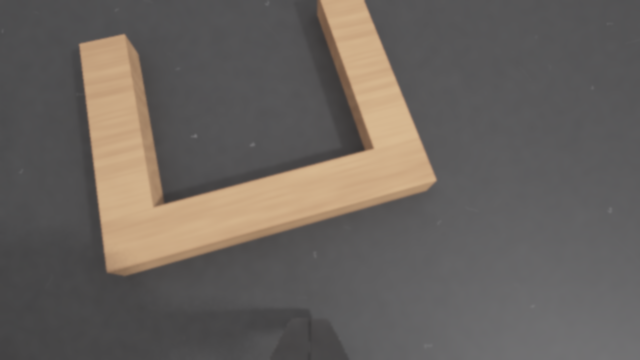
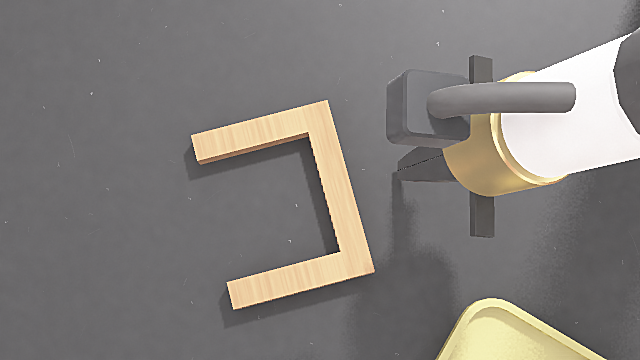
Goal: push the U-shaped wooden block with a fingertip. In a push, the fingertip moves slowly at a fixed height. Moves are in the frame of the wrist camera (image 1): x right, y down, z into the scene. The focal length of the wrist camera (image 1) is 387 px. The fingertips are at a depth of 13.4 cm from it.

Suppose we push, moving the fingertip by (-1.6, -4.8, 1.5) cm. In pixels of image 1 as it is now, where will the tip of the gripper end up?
(268, 184)

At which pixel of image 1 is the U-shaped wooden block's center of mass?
(258, 142)

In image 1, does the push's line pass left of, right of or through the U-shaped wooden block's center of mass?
Through it

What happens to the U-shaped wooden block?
It slides along with almost no turn.
